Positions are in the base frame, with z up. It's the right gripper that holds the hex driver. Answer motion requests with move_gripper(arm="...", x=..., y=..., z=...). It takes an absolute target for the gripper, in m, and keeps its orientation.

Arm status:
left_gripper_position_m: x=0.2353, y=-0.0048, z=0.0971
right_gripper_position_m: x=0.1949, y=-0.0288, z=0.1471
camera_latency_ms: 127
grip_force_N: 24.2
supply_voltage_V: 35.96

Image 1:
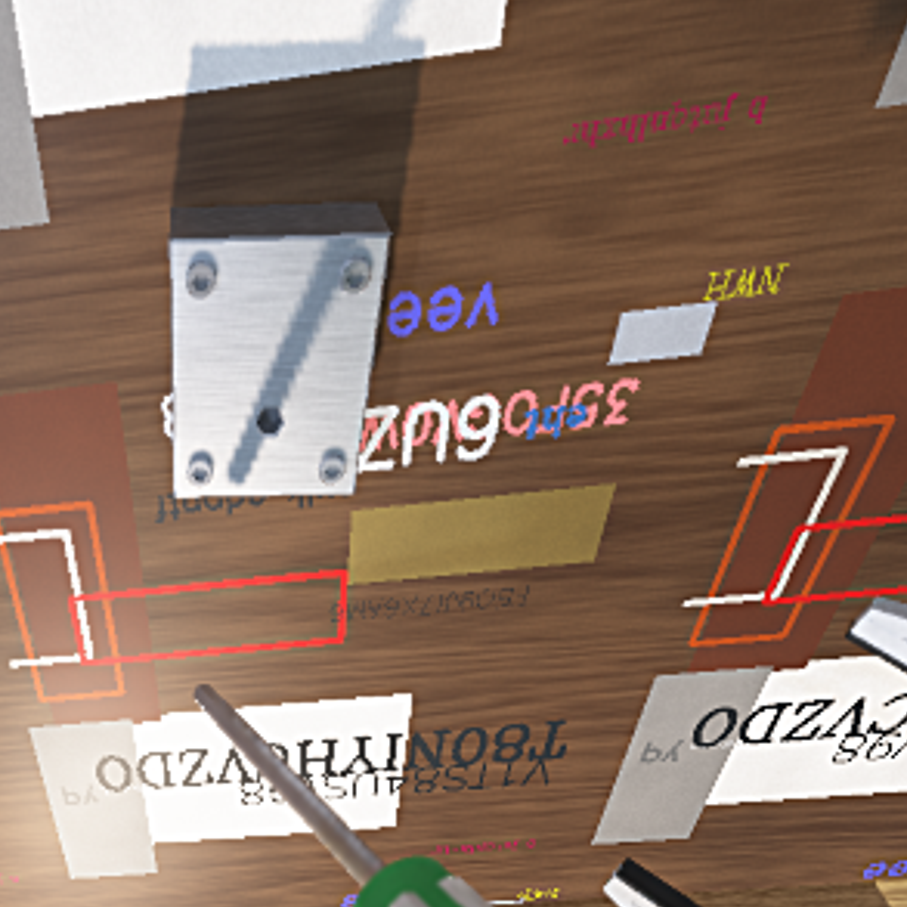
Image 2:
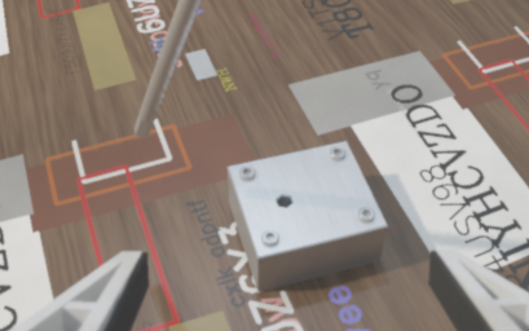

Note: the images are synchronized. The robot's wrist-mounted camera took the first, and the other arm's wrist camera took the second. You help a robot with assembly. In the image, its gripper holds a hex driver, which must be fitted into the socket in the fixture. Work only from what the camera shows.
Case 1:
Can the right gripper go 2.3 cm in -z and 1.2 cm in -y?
move_gripper(arm="right", x=0.1949, y=-0.0408, z=0.1241)
